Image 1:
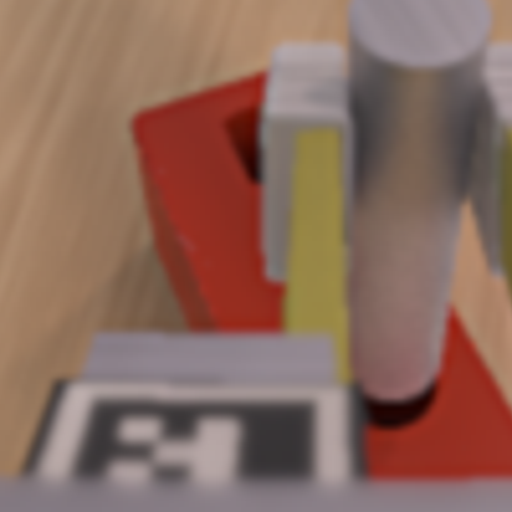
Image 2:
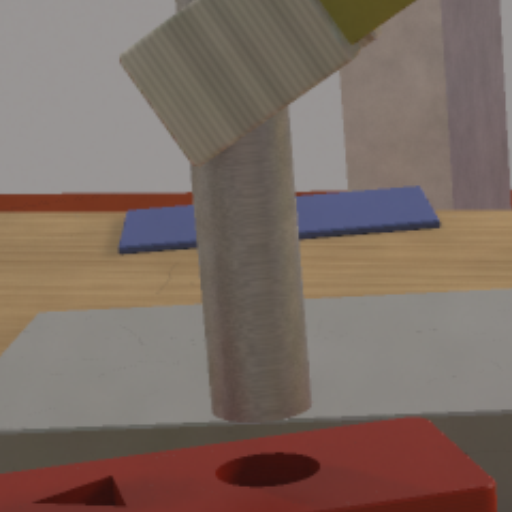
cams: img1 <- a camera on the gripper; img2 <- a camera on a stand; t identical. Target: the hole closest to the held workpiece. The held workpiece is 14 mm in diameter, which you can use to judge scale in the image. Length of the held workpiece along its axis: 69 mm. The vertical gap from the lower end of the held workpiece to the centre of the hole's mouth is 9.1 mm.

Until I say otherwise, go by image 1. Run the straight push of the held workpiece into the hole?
Yes. It's lined up and straight, so guide it straight in.
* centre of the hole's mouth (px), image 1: [388, 385]
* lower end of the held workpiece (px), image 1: [391, 355]
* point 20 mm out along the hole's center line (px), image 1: [394, 317]
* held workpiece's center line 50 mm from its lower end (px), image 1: [410, 134]
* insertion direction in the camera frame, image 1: [0.02, 0.65, 0.76]
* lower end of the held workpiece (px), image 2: [261, 407]
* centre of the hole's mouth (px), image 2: [267, 469]
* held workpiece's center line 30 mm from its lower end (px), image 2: [244, 196]
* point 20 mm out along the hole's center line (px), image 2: [256, 331]
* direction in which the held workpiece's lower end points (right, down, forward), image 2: [0.09, 0.98, 0.20]
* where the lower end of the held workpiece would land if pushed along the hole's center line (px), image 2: [267, 469]
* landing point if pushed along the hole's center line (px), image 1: [388, 384]
